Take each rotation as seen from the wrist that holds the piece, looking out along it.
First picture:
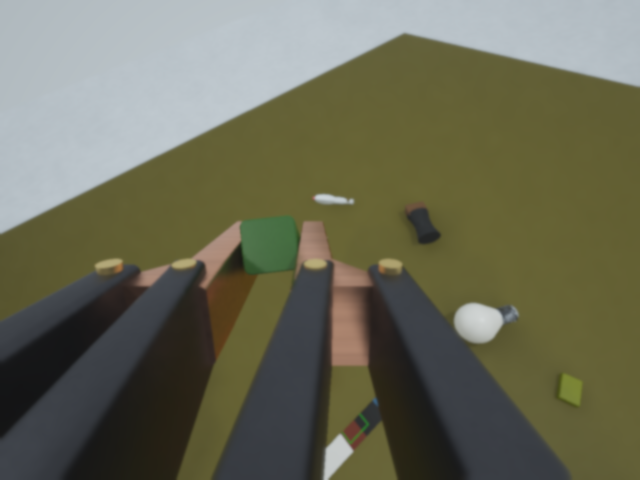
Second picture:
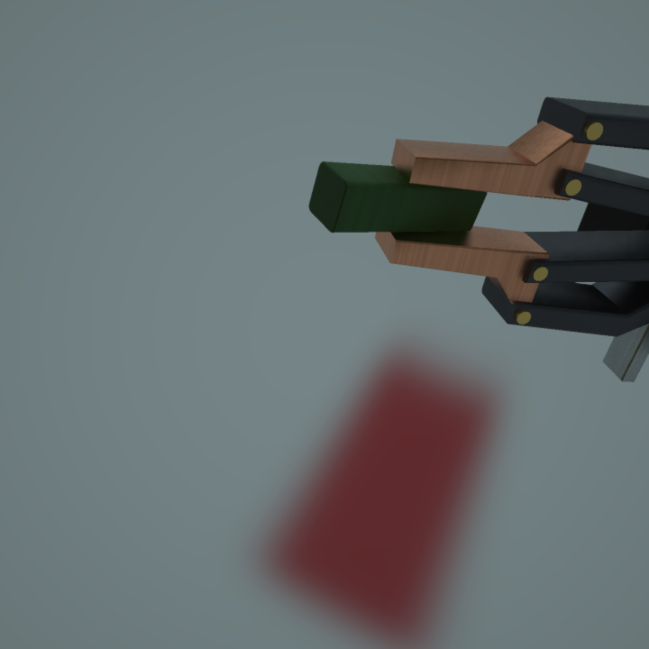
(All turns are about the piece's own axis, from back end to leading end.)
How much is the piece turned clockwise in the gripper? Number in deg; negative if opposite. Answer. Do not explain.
-7

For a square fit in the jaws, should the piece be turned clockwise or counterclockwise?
clockwise

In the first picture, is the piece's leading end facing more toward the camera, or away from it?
away
